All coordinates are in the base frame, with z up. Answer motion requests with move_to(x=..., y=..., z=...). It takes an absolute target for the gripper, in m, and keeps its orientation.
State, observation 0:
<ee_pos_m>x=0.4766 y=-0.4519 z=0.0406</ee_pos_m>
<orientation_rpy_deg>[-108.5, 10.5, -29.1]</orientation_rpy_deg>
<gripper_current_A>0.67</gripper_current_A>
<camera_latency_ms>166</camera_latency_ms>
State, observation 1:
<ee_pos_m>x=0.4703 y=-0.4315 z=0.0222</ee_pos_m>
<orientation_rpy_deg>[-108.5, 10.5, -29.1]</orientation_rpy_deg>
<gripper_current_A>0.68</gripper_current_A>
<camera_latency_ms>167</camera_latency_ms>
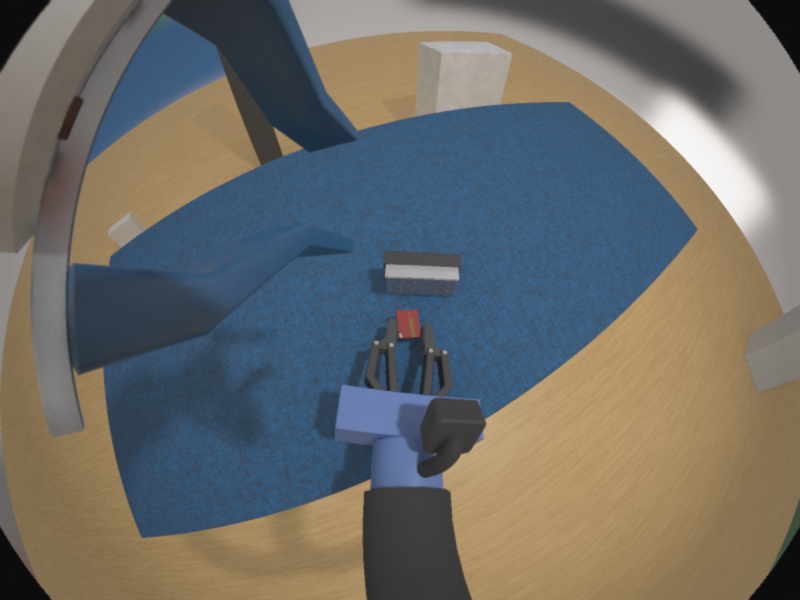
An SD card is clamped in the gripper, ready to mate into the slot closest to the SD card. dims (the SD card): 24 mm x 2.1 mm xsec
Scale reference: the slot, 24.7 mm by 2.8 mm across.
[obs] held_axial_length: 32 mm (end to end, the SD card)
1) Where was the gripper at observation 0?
x=0.4766 y=-0.4519 z=0.0406

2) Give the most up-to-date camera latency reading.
167 ms

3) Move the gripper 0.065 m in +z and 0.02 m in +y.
move_to(x=0.4703, y=-0.4115, z=0.0872)
